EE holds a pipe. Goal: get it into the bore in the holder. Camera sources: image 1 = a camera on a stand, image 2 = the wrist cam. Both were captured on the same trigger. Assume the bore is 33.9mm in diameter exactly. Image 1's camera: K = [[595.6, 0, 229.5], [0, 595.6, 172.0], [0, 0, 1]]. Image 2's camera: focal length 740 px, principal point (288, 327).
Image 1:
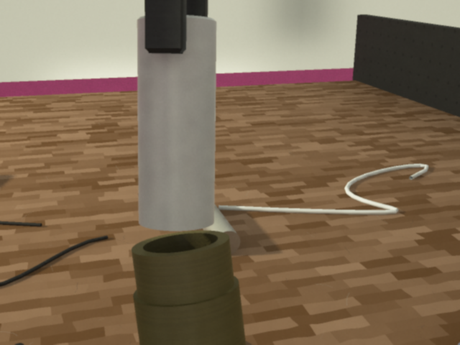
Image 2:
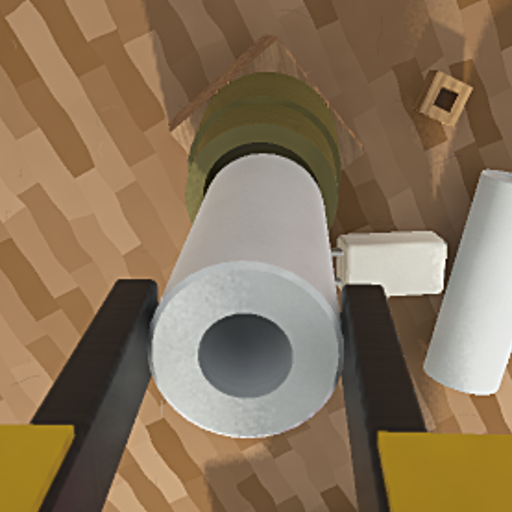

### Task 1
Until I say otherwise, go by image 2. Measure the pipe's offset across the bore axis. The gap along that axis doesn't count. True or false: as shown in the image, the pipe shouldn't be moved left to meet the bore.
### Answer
False

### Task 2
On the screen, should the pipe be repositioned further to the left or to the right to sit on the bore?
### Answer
It should be repositioned further to the left.

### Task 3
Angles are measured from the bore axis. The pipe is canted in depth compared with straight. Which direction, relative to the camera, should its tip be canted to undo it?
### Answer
Toward the camera

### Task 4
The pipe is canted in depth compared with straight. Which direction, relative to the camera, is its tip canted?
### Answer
Away from the camera

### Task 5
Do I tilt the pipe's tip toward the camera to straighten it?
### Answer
Yes.
